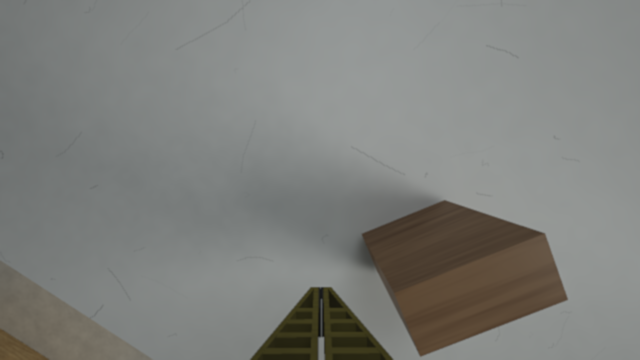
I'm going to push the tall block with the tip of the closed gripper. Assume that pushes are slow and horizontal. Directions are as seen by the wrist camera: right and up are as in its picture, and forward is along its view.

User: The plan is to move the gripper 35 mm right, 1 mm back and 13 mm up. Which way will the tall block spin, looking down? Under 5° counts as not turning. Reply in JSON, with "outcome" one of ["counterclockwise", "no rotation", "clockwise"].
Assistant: {"outcome": "no rotation"}

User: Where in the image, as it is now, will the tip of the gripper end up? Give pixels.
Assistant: (395, 273)

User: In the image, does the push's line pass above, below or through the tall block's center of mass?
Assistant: Through it

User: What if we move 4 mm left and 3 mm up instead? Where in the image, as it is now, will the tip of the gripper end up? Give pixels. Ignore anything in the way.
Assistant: (311, 294)

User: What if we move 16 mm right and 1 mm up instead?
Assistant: (355, 297)
